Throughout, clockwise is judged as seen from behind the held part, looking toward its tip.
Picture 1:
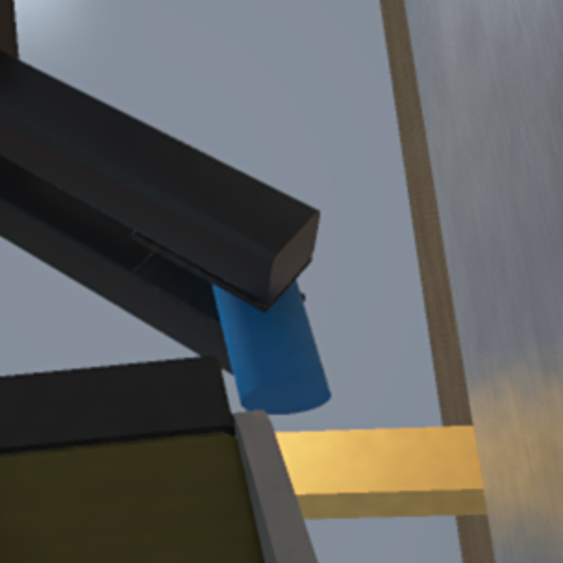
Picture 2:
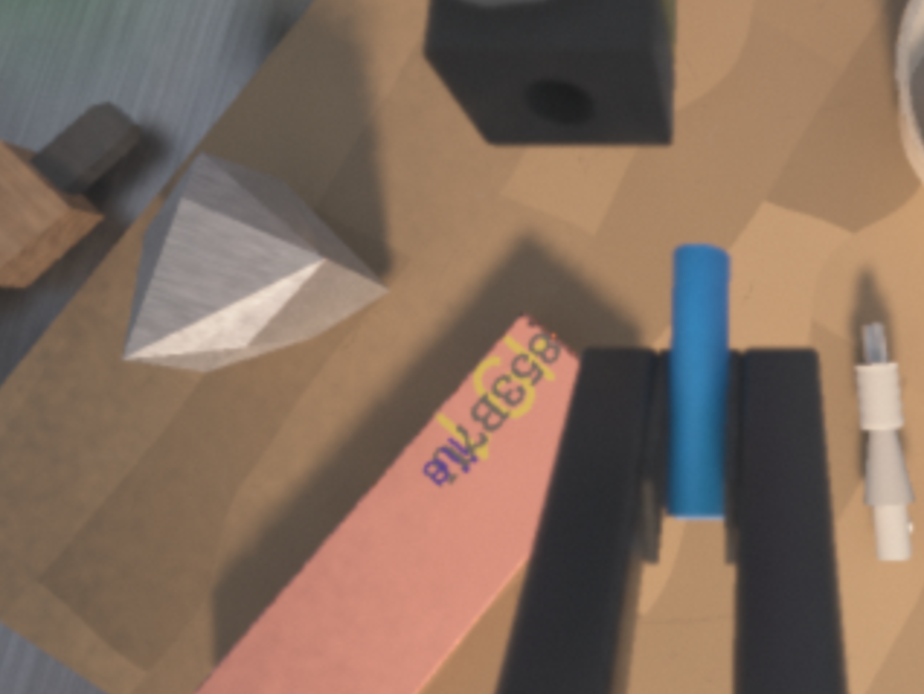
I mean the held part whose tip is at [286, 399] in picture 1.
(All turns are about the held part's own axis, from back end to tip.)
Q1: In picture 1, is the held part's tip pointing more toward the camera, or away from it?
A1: toward

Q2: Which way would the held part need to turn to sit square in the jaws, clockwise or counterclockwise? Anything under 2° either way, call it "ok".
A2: clockwise
